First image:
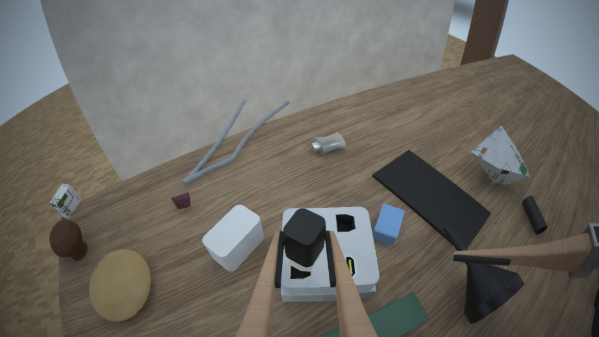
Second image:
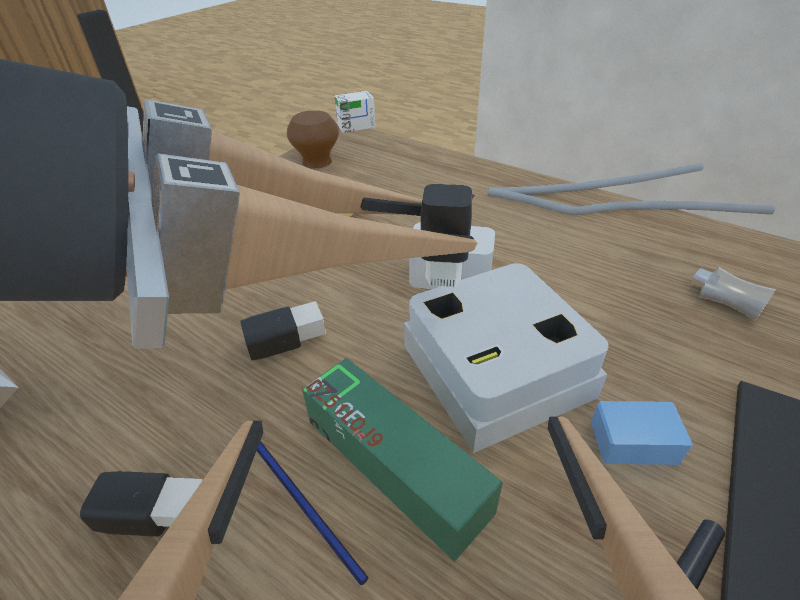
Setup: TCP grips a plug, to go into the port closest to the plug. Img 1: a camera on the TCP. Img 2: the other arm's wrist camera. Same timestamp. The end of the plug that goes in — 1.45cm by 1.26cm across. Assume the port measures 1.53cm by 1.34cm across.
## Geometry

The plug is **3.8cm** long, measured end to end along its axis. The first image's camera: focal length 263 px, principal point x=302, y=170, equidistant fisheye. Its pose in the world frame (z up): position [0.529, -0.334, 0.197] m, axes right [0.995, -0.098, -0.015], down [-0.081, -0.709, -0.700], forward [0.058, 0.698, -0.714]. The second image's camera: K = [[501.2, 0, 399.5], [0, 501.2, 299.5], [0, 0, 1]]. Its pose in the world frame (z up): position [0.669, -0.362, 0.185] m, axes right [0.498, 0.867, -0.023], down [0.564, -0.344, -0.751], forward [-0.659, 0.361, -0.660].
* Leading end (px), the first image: x=305, y=260
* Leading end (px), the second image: x=443, y=277
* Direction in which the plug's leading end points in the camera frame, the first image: [0.02, 0.70, 0.71]
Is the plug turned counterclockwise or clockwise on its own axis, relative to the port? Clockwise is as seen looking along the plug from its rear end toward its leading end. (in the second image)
Clockwise
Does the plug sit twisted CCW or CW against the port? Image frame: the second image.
It sits twisted 32° CW.
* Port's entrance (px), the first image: x=300, y=268
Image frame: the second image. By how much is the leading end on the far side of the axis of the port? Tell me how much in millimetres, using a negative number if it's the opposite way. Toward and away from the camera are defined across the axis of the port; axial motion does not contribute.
-4.3
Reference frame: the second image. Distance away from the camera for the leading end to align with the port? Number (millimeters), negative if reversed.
+4.3
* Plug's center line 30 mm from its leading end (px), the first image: x=304, y=234
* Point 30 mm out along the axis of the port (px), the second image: x=447, y=251
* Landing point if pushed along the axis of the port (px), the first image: x=305, y=272
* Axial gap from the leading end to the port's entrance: 20.0 mm
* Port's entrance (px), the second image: x=445, y=306
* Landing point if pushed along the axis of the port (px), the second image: x=441, y=312
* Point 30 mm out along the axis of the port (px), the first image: x=299, y=247
